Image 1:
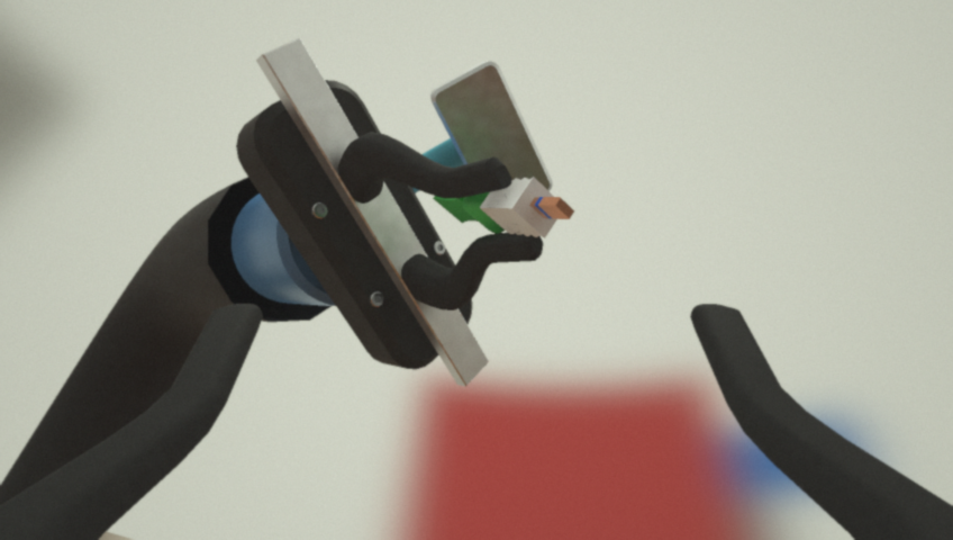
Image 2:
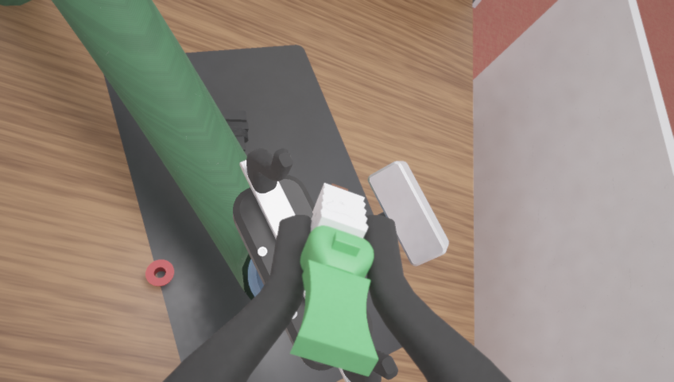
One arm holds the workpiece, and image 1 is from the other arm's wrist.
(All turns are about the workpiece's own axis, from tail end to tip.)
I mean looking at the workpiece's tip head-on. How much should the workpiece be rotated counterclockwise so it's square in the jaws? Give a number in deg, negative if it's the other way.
-21
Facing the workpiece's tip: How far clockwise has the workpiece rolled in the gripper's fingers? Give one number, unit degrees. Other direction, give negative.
-21
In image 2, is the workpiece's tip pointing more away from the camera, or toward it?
Away
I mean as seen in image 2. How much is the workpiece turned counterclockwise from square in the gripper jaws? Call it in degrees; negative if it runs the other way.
-21
